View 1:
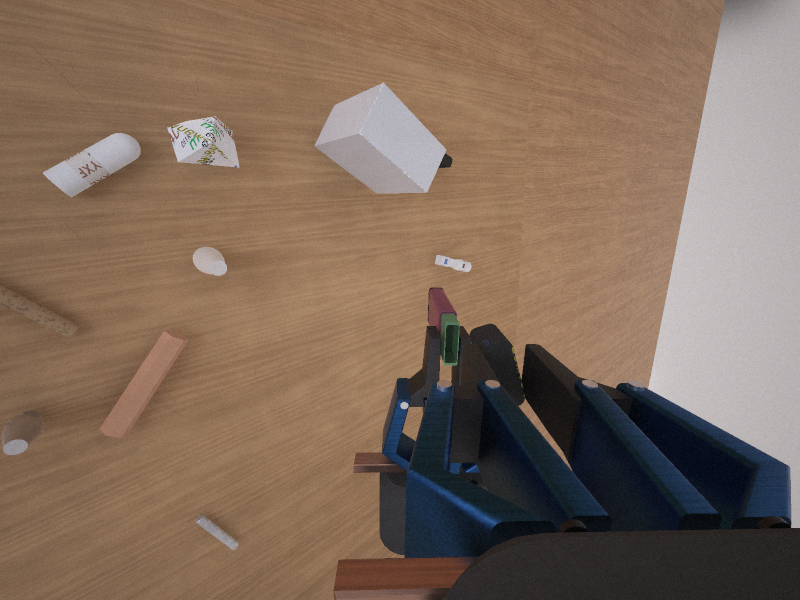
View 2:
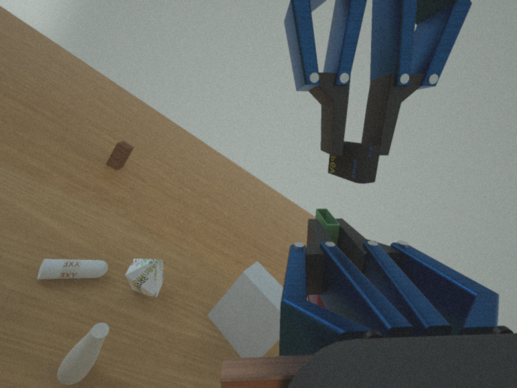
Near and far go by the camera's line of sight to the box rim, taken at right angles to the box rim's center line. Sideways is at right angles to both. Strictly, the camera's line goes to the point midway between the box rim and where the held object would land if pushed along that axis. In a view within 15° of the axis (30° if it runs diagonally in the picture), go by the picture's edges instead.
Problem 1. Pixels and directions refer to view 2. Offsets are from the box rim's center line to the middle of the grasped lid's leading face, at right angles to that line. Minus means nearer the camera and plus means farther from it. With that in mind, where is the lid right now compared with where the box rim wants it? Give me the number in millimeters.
+10 mm

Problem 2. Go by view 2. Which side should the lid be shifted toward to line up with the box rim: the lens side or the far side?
the lens side

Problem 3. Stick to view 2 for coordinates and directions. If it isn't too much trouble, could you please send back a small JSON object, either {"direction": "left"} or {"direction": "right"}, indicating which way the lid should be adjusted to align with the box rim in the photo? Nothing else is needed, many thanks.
{"direction": "left"}
